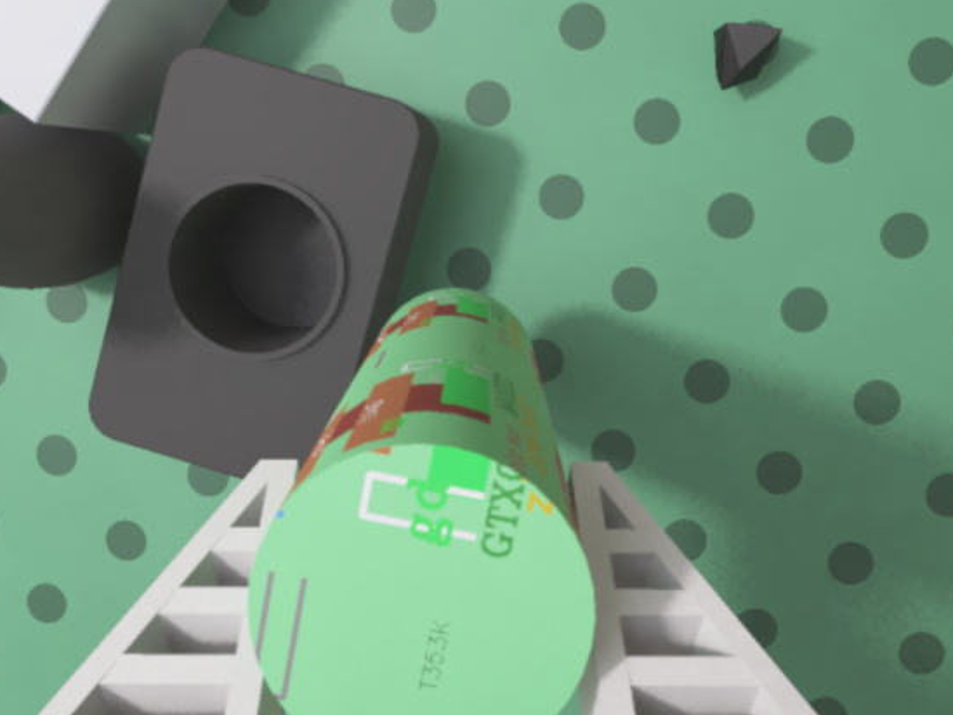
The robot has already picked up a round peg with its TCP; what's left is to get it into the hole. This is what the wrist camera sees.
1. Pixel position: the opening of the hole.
[251, 268]
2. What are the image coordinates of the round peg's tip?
[454, 368]
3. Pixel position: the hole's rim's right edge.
[336, 269]
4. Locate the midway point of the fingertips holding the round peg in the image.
[433, 486]
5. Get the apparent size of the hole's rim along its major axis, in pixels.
172
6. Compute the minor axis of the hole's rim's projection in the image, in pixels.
165
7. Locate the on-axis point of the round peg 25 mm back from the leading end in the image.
[449, 400]
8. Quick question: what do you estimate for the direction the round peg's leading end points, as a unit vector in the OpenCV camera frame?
[0.03, -0.13, 0.99]
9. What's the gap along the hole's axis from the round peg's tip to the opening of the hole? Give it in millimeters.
7.4 mm
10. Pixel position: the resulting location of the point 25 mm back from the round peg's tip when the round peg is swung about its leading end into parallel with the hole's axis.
[442, 397]
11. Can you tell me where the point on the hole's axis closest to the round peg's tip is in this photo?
[241, 272]
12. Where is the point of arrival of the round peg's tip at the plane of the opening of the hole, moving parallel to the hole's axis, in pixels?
[457, 361]
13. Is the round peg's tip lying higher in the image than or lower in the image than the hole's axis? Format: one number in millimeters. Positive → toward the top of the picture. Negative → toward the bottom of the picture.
-18.1
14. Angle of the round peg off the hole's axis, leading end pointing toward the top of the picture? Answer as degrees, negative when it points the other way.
1
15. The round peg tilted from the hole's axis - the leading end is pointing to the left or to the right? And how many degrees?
3° left
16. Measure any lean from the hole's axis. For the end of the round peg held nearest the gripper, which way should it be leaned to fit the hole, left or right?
left
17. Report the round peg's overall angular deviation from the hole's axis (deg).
3
